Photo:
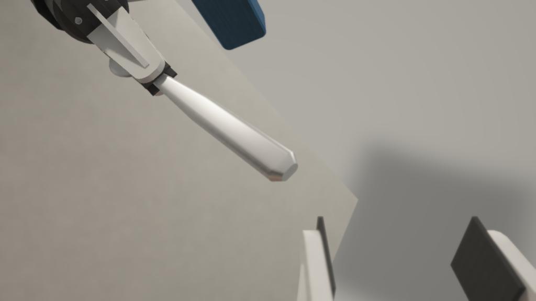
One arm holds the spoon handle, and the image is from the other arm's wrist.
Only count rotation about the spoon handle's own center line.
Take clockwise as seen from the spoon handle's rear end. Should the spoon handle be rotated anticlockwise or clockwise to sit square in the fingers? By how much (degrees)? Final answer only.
Clockwise, 7 deg
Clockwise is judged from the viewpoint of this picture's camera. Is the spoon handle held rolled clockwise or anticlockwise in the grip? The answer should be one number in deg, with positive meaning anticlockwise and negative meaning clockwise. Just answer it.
-7
